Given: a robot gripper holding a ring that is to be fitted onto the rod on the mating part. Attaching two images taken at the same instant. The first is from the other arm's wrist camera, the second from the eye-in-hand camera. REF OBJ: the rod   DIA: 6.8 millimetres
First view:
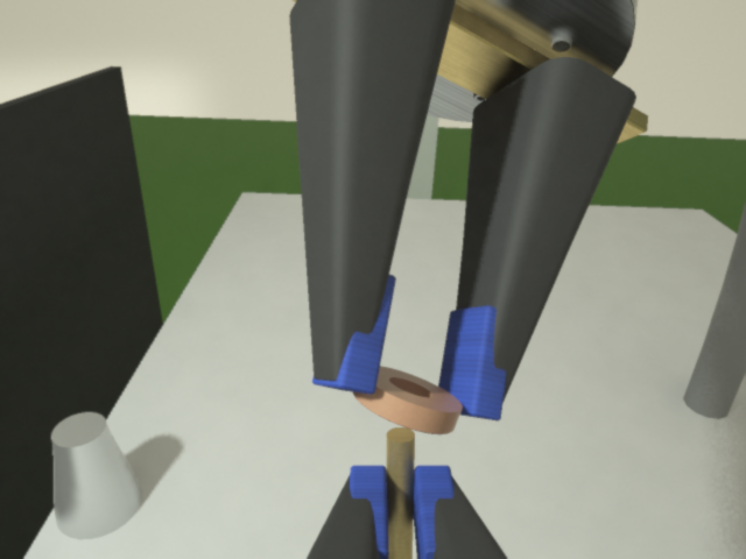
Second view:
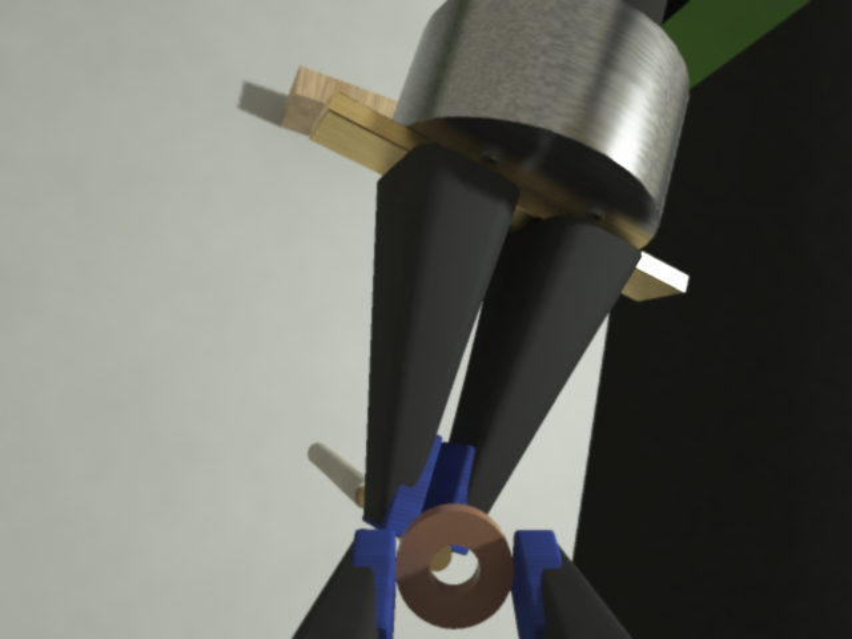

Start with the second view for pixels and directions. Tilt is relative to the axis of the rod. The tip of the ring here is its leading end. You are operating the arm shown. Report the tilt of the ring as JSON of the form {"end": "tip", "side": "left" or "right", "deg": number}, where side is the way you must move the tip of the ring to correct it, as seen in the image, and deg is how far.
{"end": "tip", "side": "left", "deg": 21}
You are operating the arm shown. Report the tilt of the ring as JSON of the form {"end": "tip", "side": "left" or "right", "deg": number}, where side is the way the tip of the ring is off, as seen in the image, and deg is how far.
{"end": "tip", "side": "right", "deg": 21}
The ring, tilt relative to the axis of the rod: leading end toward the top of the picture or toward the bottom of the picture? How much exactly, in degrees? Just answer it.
1° up
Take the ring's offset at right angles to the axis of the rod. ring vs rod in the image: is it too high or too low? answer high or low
high
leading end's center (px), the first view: [402, 408]
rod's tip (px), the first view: [400, 434]
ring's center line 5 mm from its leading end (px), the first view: [410, 388]
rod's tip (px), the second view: [438, 556]
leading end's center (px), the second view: [453, 560]
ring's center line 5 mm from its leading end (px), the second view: [454, 569]
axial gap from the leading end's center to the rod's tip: 0.0076 m
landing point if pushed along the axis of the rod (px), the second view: [439, 549]
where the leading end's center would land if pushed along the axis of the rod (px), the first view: [402, 438]
